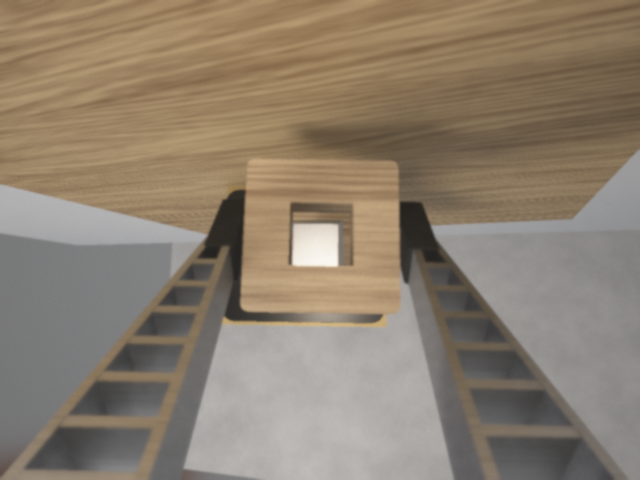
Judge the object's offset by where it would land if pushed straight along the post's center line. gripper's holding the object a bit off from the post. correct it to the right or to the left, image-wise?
to the left

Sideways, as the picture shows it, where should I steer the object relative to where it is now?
Further left

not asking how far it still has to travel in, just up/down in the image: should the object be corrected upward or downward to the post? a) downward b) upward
a

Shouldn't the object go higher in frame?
No
